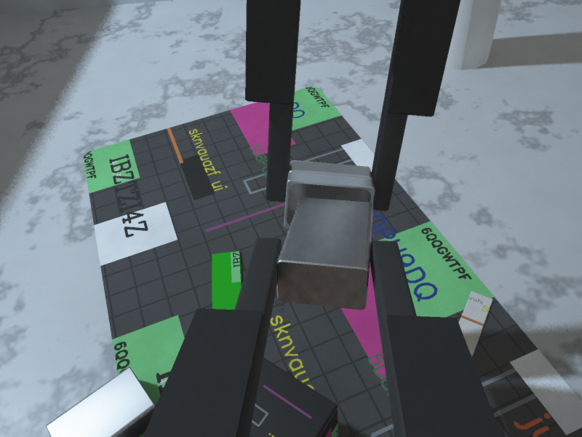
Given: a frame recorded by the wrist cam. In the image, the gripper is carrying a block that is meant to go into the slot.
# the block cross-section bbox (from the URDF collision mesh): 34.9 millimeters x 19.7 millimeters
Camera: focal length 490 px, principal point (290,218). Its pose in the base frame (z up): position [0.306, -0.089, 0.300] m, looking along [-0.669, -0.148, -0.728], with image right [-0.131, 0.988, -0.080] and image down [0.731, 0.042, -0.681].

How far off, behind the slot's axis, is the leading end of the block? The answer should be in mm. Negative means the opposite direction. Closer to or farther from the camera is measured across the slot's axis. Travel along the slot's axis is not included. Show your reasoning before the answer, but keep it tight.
Tip at (335,217), slot at (328,208)
Gap along the axis ≈ 7.0 mm
Pushed straight in, it lands at (335,210)
Its miss has a component of 2.3 px away from the viewer
Scale that way ≈ 1.81 px/mm
Offset = 2.3 / 1.81 = 1.3 mm
=> 1.3

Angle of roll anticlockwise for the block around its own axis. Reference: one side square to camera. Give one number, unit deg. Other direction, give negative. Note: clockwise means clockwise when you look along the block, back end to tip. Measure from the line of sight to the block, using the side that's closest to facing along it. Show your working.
Across its tip, its midline runs from (300,215) to (371,220)
Square to the camera, that would run from (300,210) to (370,224)
So it's rolled about 8° anticlockwise
=> 8

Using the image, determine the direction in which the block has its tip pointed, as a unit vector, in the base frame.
[-0.95, 0.02, -0.32]

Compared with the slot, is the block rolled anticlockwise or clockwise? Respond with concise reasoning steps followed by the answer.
Across its tip, its midline runs from (300,215) to (371,220)
Matched to the slot, that would run from (300,212) to (370,222)
So it's rolled about 4° anticlockwise
=> Anticlockwise

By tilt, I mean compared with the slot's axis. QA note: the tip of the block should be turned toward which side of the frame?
Left

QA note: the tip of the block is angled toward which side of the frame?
Right

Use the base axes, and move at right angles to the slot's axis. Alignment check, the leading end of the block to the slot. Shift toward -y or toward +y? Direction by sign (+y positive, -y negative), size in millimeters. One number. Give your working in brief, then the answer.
Move to the right ≈ -3.3 mm, along [-0.09, 1.00, 0.00]
Move away from the viewer ≈ -1.3 mm, along [0.31, 0.03, -0.95]
y: -3.3 × 1.0 + -1.3 × 0.03 = -3.3 mm
=> -3.3

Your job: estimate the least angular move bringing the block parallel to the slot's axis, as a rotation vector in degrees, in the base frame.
[-2, 0, 6]

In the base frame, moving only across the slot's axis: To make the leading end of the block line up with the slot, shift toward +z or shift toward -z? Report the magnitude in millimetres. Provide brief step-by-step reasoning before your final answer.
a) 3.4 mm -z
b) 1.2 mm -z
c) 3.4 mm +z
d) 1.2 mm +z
Move to the right ≈ -3.3 mm, along [-0.09, 1.00, 0.00]
Move away from the viewer ≈ -1.3 mm, along [0.31, 0.03, -0.95]
z: -3.3 × 0.0 + -1.3 × -0.95 = 1.2 mm
=> d
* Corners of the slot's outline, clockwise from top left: (289,182), (372,189), (365,234), (286,227)
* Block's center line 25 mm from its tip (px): (329,244)
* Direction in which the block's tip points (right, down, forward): [0.17, -0.47, 0.86]
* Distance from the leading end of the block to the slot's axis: 3.6 mm
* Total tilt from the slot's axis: 7°
